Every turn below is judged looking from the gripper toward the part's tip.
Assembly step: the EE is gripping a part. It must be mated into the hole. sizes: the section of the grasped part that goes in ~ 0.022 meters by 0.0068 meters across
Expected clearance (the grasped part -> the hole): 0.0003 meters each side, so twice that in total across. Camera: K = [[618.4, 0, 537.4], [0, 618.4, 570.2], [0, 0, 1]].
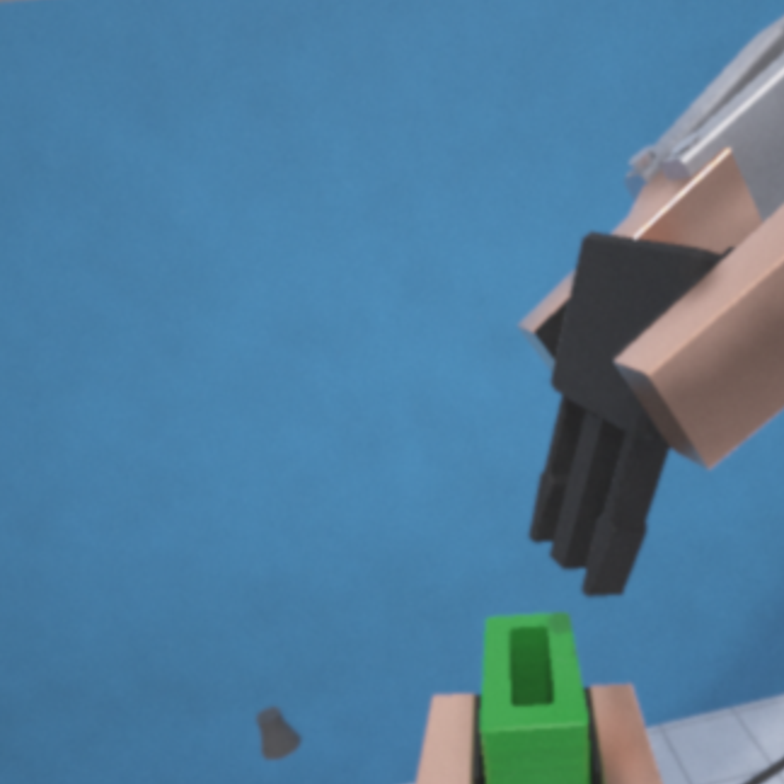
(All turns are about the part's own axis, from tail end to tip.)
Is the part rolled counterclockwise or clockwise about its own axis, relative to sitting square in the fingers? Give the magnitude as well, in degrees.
10° counterclockwise
